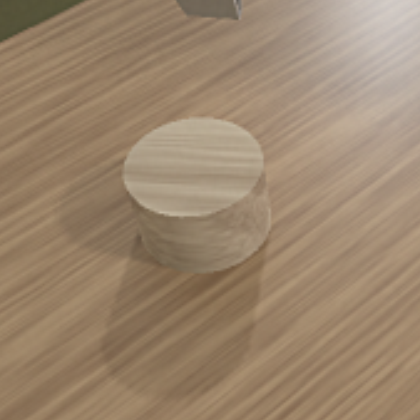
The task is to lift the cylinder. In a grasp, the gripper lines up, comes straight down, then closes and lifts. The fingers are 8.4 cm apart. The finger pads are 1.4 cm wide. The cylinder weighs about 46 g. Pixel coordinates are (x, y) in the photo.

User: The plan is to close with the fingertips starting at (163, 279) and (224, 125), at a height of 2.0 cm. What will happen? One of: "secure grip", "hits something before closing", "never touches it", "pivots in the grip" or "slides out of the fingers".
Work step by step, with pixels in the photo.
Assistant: Way in: clear.
The fingers overlap it by 1.4 cm from their tips.
Width at the pads: 5.2 cm
Once gripped, the pads press on it head-on.
Weight: about 46 g
Center of mass: (200, 194), 0.1 cm horizontally from the middle of where it's gripped
The pads can hold that.
Answer: secure grip
